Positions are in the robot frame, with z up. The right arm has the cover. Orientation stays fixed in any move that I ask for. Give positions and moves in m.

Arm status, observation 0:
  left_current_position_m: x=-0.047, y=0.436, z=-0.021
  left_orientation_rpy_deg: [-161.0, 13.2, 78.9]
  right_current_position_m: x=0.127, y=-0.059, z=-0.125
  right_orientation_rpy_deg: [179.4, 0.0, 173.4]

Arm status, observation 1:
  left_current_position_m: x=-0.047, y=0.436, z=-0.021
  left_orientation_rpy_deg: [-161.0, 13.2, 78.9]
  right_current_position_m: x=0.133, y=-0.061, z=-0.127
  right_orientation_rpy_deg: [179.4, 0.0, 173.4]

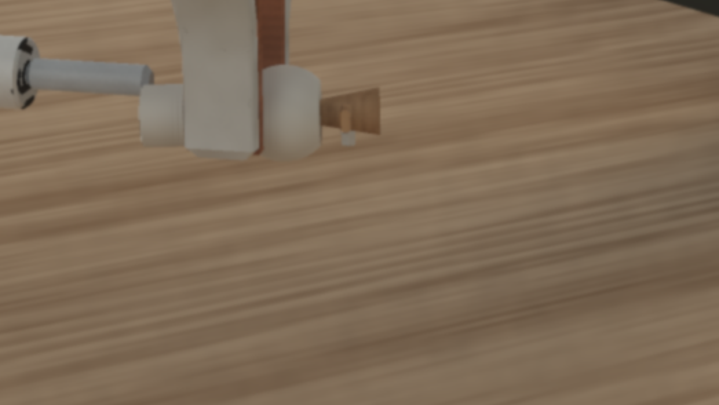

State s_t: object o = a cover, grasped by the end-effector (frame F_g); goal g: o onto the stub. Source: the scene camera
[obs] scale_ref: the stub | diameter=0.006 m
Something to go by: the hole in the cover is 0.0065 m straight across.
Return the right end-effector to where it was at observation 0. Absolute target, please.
x=0.127, y=-0.059, z=-0.125
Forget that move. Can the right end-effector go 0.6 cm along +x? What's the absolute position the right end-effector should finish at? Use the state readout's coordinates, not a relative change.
x=0.139, y=-0.061, z=-0.127
